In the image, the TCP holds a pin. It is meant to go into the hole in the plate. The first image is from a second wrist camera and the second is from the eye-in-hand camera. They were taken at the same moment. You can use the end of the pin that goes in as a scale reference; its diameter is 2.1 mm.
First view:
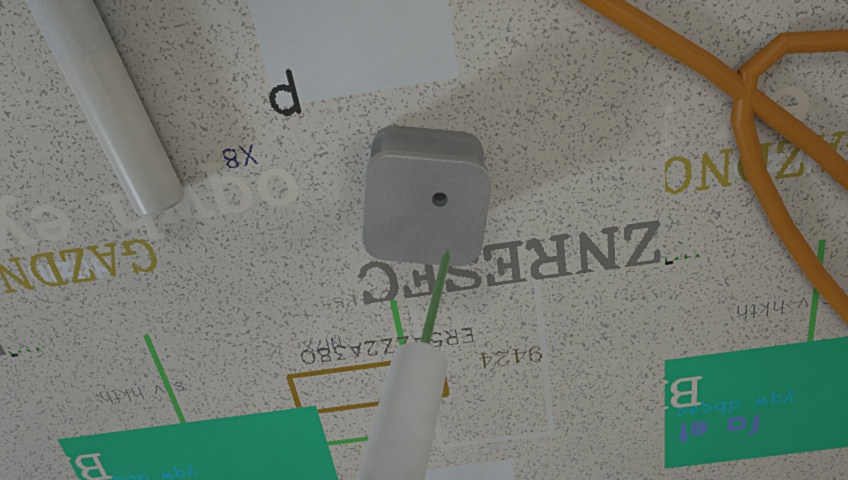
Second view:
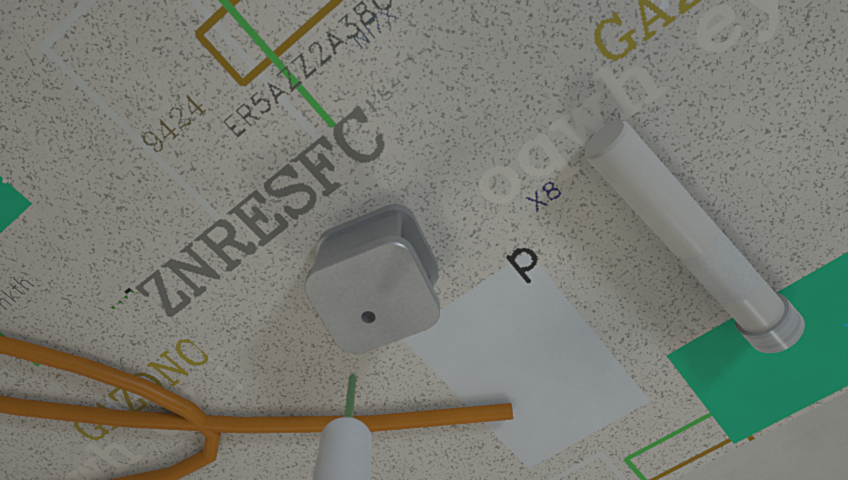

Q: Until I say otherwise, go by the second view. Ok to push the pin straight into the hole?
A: Not yet. Swing the pin's rear end 15° to the far side, pivoting on its tip. Move the pin 2 mm right. Then guide it straight in.
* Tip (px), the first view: (448, 250)
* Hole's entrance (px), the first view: (439, 199)
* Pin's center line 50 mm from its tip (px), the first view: (405, 420)
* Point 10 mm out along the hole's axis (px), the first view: (440, 214)
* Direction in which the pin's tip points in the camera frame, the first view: [0.18, -0.60, 0.78]
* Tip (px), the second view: (353, 373)
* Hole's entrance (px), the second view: (368, 317)
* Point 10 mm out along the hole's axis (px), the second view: (365, 336)
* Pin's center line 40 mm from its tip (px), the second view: (344, 451)
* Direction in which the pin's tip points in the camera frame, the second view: [-0.07, -0.20, 0.98]
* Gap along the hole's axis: 28 mm
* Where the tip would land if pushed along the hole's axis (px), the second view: (362, 315)
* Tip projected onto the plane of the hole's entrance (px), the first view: (444, 204)
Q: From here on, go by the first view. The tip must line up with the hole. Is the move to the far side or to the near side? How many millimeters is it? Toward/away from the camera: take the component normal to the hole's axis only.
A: Near side, 2 mm
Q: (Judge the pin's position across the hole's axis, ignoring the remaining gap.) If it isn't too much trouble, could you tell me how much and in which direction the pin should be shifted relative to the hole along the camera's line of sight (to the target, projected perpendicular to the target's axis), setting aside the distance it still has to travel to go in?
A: 2 mm toward the camera
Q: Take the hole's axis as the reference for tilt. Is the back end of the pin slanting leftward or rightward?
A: It slants leftward.
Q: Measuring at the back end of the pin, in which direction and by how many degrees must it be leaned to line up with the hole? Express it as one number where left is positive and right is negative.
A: -11°
